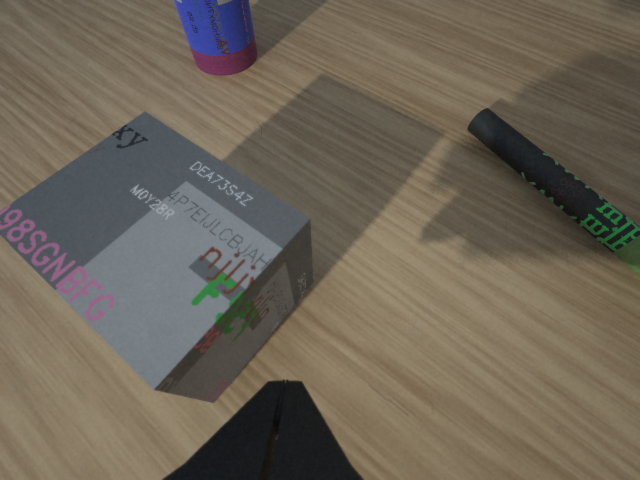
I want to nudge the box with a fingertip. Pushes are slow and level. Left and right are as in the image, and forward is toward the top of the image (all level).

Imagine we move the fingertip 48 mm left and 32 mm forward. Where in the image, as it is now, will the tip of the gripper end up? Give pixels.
(146, 283)

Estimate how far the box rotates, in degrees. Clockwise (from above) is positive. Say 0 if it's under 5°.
18
